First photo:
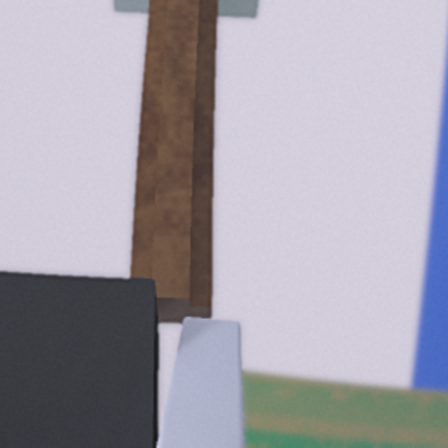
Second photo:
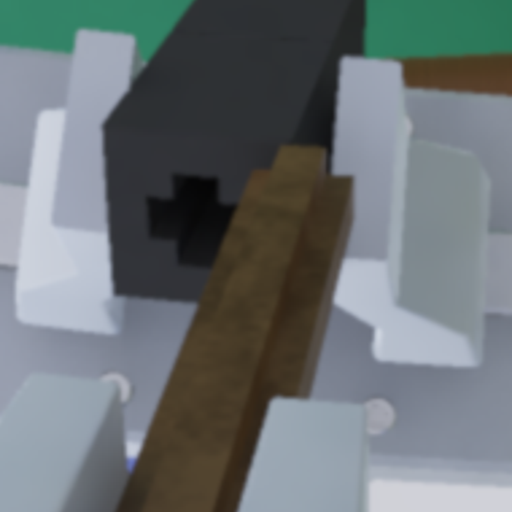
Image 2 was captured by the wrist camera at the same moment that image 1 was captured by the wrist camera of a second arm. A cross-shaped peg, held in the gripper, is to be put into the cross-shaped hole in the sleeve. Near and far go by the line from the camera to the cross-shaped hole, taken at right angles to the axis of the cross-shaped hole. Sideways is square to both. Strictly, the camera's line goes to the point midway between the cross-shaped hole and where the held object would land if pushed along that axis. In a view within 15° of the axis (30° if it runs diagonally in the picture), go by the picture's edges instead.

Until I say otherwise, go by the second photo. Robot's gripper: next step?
Move the cross-shaped peg 8 mm left and 8 mm farther from the camera. Then push it straight in.
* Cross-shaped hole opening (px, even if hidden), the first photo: [73, 304]
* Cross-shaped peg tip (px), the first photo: [170, 311]
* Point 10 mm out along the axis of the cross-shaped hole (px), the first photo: [79, 217]
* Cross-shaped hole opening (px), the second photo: [197, 222]
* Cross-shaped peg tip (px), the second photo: [304, 192]
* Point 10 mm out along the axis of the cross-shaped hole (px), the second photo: [173, 272]
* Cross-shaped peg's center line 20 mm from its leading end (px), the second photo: [268, 303]
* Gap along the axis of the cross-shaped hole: 1 mm
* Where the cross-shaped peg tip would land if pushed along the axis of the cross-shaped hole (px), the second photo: [306, 187]
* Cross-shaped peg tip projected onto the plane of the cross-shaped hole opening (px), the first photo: [170, 321]
